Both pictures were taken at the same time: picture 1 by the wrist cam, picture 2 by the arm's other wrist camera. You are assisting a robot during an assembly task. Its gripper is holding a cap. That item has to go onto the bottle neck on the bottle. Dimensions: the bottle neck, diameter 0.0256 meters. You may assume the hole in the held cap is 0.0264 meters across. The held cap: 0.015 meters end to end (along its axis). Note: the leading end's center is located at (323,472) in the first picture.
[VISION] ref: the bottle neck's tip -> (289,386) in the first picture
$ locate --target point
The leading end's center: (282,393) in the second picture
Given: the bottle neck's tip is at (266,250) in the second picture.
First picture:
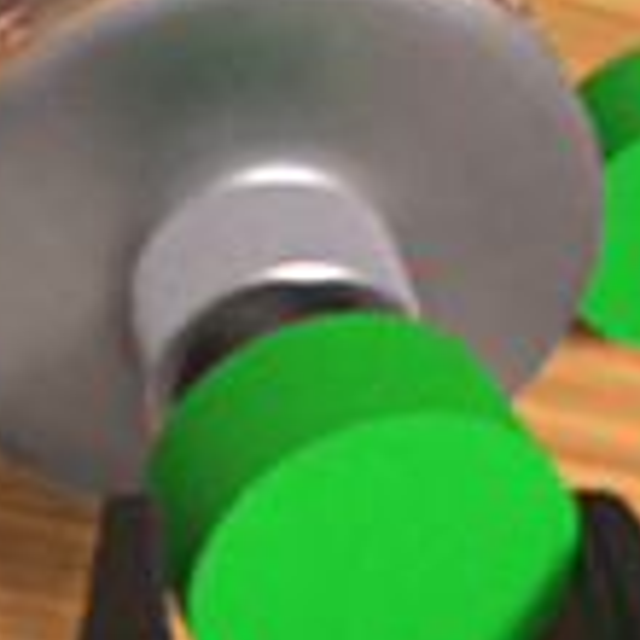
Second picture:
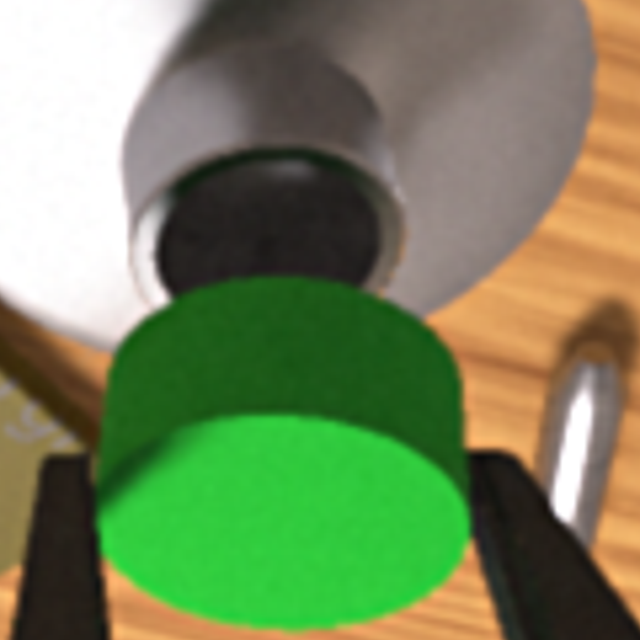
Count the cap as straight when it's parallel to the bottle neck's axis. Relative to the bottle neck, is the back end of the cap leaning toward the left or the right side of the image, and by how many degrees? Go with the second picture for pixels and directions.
Toward the left side, 8 degrees
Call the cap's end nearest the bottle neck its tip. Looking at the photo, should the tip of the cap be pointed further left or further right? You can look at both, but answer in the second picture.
It should be pointed further left.
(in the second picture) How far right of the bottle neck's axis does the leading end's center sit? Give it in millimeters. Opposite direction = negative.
-1
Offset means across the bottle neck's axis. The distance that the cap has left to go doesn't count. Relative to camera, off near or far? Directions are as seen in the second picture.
Far
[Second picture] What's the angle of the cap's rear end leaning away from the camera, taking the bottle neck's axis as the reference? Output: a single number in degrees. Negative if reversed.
4
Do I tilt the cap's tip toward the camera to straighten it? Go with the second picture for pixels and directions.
No.
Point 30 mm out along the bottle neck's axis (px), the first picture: (358,630)
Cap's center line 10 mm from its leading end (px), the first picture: (363,545)
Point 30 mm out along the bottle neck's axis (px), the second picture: (303,493)
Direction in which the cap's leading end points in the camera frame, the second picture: [0.14, -0.77, 0.62]
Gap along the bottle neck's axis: 15 mm
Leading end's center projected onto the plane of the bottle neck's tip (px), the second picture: (265,278)
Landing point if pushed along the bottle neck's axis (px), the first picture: (290,357)
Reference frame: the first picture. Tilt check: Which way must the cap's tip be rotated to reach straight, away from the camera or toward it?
The tip must be rotated 4° toward the camera.
